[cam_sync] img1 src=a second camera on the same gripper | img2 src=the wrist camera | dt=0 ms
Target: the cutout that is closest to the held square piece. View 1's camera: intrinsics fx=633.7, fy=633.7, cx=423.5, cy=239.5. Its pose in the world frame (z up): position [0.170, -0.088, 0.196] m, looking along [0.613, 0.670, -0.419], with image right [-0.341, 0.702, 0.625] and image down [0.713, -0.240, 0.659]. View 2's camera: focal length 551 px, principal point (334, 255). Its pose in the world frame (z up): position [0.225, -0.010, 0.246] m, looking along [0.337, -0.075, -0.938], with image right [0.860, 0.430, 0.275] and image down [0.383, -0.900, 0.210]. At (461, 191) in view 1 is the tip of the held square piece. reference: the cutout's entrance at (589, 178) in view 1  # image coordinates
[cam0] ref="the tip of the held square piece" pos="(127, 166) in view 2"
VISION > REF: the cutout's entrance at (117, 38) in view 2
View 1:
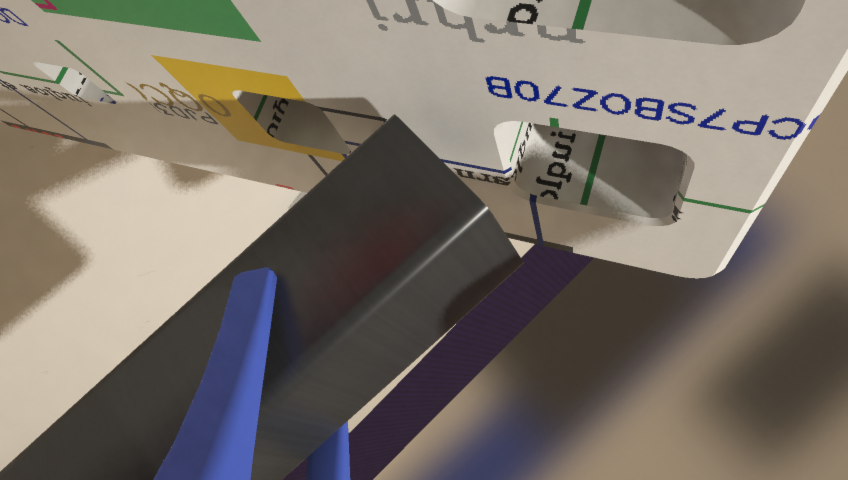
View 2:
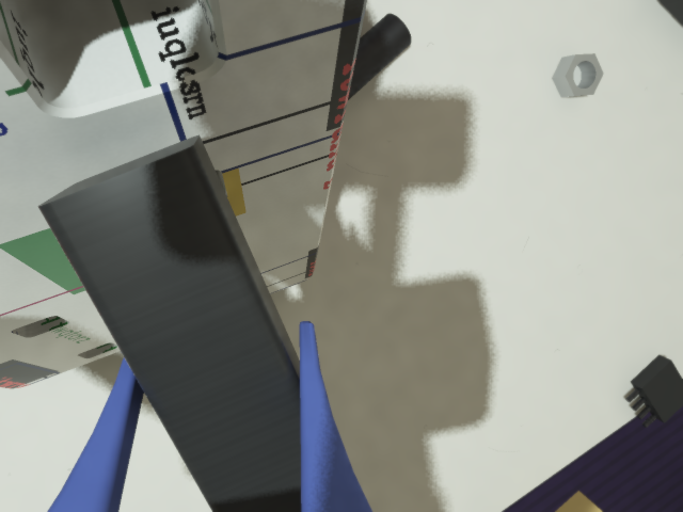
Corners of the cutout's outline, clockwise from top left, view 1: (496, 121), (690, 152), (668, 227), (516, 196)
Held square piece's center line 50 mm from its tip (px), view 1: (217, 411)
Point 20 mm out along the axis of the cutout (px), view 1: (556, 299)
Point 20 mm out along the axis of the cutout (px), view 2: (164, 167)
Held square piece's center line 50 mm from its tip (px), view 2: (253, 418)
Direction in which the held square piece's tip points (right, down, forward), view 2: [-0.34, -0.88, -0.33]
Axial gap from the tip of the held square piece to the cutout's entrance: 8.7 mm
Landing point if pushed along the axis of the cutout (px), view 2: (111, 120)
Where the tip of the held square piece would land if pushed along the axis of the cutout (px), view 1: (477, 141)

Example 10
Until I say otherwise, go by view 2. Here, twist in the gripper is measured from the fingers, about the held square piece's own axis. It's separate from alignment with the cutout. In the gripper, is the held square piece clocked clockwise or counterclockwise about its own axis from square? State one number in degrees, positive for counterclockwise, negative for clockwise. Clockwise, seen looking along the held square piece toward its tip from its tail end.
-10.7

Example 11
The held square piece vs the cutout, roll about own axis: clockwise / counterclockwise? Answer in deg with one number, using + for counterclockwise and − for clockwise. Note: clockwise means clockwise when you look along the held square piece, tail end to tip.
7.3

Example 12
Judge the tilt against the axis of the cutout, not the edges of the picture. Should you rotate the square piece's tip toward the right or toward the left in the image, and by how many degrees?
Toward the right, 6.7°

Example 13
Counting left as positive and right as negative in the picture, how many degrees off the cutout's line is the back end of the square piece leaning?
-6.7°

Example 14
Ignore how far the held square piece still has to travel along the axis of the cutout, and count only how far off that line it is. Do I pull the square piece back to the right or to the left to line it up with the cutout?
right

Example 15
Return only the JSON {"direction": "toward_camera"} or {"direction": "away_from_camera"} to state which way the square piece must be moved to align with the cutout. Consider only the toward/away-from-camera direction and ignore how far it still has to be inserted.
{"direction": "toward_camera"}

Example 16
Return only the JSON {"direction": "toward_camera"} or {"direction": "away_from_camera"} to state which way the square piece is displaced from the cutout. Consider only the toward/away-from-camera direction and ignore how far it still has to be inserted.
{"direction": "away_from_camera"}

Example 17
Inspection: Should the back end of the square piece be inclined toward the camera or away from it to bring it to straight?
The back end should be inclined 32.8° toward the camera.

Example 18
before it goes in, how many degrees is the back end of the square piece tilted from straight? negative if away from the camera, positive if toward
-32.8°
